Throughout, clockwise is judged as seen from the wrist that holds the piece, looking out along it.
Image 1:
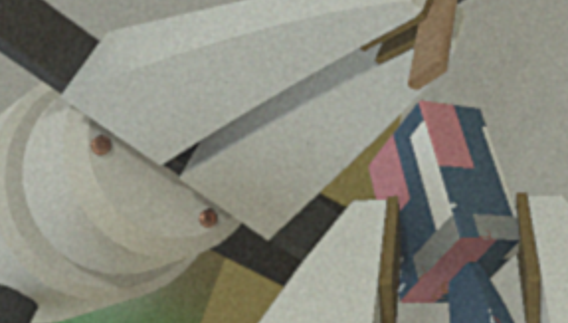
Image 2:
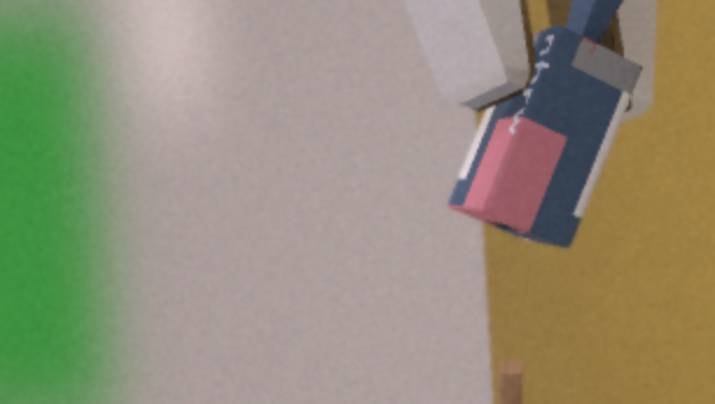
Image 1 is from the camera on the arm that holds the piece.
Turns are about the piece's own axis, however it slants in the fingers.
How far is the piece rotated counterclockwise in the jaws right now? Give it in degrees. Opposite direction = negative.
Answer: -32
